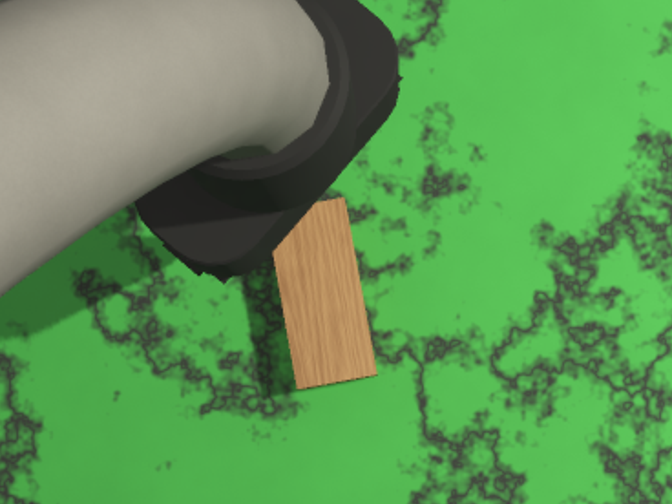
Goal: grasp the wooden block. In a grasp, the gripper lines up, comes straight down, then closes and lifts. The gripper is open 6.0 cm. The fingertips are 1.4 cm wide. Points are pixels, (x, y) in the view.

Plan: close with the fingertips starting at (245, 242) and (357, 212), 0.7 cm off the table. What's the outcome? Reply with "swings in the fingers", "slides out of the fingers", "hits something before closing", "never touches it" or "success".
success
